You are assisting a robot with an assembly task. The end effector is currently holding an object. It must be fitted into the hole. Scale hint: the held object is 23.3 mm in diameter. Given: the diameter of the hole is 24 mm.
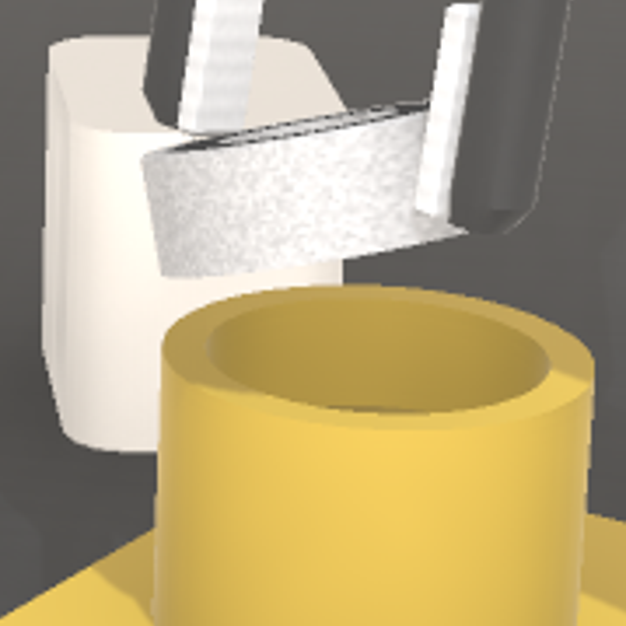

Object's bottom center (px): x=328, y=246
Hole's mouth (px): x=376, y=353
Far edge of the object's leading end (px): x=338, y=230
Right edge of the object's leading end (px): x=498, y=217
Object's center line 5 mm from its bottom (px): x=315, y=174
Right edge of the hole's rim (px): x=550, y=363
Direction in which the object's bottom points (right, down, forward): [0.18, 0.98, 0.04]
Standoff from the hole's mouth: 9 mm
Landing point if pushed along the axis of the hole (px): x=322, y=366
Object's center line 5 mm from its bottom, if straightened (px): x=331, y=176
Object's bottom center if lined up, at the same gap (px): x=382, y=234
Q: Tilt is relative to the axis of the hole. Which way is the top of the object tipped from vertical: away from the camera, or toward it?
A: away
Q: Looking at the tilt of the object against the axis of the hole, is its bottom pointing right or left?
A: Right
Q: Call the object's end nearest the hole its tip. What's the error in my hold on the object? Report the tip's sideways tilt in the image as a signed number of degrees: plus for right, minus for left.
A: 13°
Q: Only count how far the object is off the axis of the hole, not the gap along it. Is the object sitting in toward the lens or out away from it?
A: in
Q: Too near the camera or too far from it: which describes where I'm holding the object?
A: Too near the camera.
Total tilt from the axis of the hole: 18°
